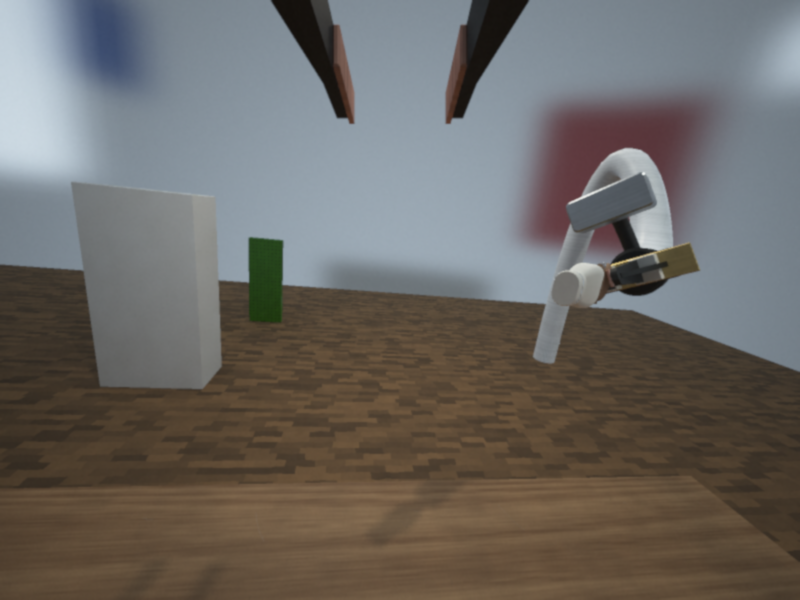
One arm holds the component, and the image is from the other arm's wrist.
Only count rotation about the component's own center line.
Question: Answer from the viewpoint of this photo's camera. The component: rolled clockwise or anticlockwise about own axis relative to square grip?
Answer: Clockwise
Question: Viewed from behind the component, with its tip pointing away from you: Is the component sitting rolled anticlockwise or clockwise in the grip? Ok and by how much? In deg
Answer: 29 degrees anticlockwise
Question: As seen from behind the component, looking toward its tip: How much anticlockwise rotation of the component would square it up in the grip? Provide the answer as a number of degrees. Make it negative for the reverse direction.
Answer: -29
